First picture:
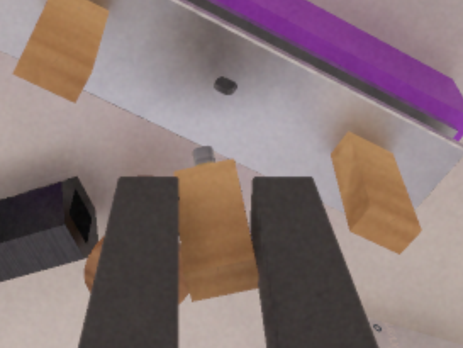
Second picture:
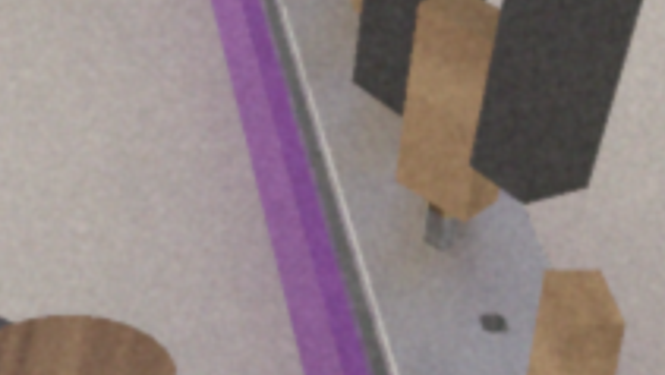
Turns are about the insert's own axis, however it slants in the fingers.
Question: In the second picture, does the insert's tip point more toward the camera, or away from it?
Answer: Away

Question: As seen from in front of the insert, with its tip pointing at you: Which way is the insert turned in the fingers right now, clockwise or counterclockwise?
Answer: Clockwise

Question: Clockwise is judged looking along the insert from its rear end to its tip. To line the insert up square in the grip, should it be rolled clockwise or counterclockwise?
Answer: Clockwise
